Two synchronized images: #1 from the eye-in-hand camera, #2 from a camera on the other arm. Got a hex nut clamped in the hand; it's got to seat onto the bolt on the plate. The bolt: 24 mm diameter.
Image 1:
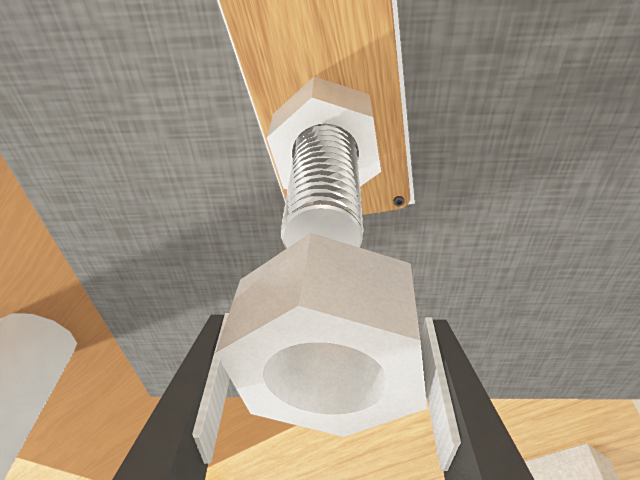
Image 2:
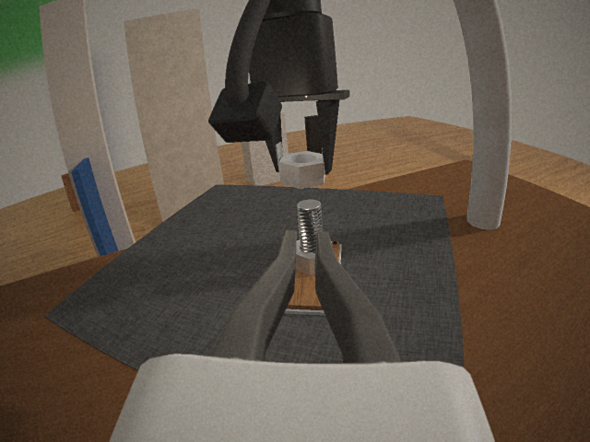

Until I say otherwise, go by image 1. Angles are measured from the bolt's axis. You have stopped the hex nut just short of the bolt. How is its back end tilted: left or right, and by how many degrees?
Left, 3°
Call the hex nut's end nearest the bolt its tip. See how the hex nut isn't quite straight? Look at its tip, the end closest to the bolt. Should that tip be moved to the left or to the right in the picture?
Left
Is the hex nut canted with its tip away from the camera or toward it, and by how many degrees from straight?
Tip away from the camera, 2°
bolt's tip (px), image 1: [322, 238]
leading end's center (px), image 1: [331, 305]
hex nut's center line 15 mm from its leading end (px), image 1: [326, 358]
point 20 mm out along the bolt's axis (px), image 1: [319, 291]
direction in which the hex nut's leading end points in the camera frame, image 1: [0.09, -0.62, 0.78]
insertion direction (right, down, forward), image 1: [0.03, -0.66, 0.75]
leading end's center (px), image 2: [303, 179]
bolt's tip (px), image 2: [308, 203]
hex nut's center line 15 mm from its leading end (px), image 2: [302, 163]
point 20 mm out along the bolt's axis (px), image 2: [307, 184]
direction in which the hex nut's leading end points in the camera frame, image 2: [0.05, 0.86, 0.50]
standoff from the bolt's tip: 24.9 mm
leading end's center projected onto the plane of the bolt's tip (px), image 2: [305, 204]
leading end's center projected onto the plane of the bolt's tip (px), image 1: [332, 236]
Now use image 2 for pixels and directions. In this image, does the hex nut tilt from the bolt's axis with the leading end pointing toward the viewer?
no
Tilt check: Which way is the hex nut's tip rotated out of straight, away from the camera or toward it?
The tip is rotated 3° away from the camera.
